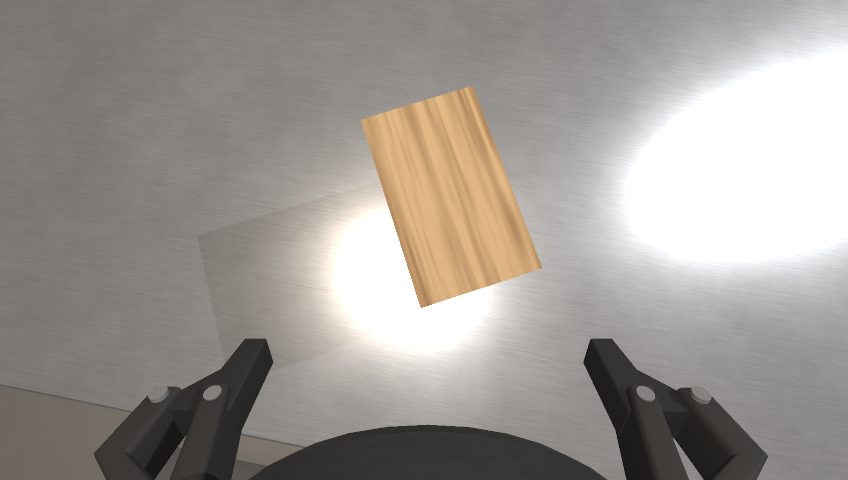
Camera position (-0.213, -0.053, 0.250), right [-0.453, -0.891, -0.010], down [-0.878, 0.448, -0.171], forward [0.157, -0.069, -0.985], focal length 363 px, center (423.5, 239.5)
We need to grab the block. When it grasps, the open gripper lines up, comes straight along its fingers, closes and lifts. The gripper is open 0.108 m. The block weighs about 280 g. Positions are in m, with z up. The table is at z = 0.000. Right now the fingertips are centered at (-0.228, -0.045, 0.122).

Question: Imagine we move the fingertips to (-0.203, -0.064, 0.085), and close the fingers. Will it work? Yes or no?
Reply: Yes
